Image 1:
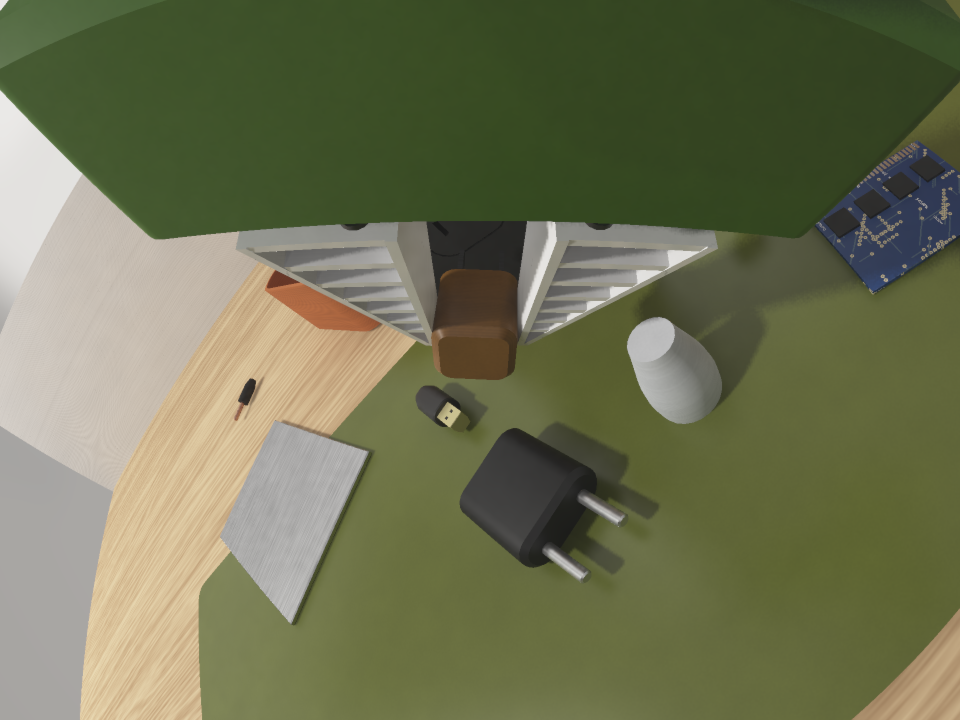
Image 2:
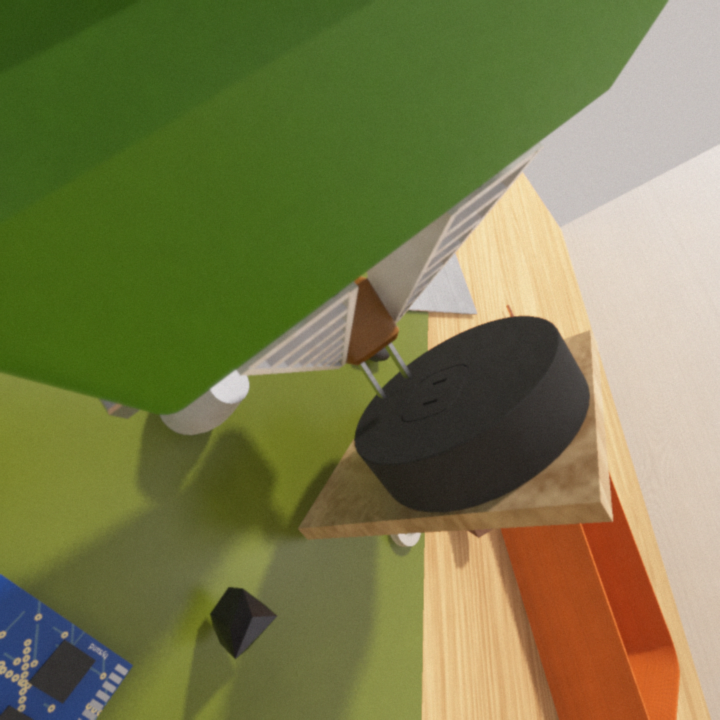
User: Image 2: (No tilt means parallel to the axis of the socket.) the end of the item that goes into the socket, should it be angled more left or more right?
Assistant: right
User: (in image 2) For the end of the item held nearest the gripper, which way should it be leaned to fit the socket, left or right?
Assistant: left
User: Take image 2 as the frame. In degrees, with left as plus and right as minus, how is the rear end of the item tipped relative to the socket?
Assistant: -3°
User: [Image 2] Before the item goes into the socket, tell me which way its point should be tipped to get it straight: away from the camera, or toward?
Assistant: Away
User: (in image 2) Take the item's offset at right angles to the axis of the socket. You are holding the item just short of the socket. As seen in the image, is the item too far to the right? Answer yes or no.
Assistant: No
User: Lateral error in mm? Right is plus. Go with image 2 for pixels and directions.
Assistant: -10.8 mm
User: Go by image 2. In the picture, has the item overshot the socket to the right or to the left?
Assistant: It has overshot to the left.
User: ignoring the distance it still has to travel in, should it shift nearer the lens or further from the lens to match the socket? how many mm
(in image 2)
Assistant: nearer the lens, 8.0 mm
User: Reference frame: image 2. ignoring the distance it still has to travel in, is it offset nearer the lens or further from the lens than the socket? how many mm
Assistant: further from the lens, 8.0 mm
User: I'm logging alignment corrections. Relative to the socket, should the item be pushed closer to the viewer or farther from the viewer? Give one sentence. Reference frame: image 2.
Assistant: It should be pushed closer to the viewer.
